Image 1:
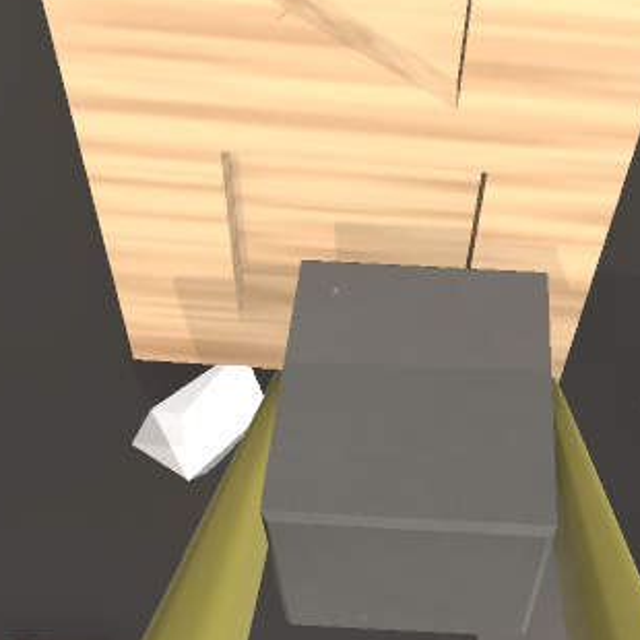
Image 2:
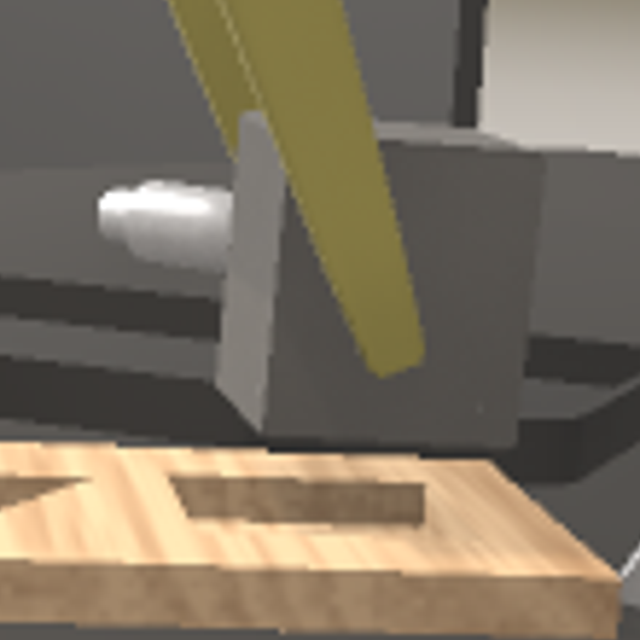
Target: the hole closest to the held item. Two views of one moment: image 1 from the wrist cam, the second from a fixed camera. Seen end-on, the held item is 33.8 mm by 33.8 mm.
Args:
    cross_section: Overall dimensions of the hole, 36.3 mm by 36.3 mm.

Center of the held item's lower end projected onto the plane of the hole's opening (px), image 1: (423, 289)

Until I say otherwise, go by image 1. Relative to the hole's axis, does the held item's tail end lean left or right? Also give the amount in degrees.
1 deg left

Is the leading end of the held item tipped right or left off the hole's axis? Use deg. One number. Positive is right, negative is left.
1
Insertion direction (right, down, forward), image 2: [-0.07, 0.99, 0.14]
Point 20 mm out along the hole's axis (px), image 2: (327, 354)

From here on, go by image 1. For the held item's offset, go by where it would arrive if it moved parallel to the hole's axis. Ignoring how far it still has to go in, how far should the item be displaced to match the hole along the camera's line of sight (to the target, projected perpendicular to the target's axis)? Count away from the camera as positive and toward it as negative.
-7.0 mm

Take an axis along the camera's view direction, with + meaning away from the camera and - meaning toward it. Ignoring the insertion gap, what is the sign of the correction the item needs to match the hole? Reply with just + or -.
-
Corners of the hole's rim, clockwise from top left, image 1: (220, 151), (487, 173), (458, 336), (238, 320)
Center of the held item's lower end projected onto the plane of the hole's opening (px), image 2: (354, 490)
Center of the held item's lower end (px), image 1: (422, 335)
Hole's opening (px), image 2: (317, 505)
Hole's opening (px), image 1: (351, 253)
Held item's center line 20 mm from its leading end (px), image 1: (414, 450)
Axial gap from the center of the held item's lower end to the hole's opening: 9.3 mm

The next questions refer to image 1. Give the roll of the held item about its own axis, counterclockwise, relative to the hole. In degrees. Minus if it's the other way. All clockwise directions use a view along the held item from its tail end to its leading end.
3

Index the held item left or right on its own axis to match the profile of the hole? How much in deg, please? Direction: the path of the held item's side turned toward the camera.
3 deg right
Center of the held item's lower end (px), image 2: (359, 422)
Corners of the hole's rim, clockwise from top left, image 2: (165, 473), (426, 483), (483, 540), (194, 530)
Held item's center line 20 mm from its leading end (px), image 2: (374, 276)
